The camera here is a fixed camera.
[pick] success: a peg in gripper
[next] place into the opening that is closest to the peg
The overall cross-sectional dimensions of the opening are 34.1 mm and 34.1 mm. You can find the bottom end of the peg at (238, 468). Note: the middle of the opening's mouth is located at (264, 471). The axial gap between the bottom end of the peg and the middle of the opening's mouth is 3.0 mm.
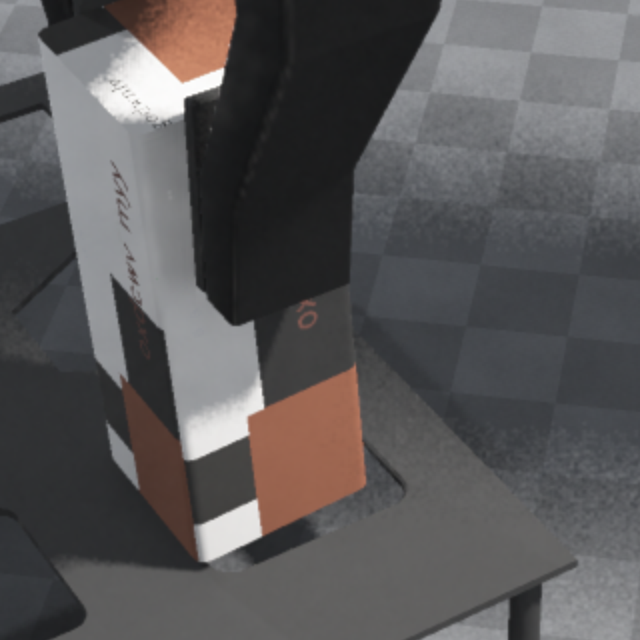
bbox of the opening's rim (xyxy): [116, 374, 414, 577]
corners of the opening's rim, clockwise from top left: (116, 448), (303, 374), (414, 494), (220, 577)
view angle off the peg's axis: 46°
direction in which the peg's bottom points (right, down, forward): [0.02, 0.76, 0.65]
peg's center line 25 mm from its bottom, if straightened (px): (230, 343)
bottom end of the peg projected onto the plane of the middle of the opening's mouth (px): (239, 482)
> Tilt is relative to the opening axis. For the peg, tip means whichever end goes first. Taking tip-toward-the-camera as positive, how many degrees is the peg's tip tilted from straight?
-2 degrees
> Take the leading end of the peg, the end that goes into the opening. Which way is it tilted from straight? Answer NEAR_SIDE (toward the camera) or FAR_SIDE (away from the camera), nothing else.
FAR_SIDE
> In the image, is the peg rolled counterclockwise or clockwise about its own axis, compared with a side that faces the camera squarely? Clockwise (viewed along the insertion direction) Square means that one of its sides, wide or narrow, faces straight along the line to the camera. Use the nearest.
counterclockwise
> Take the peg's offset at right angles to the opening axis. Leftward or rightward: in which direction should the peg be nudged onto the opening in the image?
Rightward
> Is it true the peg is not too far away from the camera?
Yes
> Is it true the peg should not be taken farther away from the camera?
No
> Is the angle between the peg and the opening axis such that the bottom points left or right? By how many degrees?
3° right
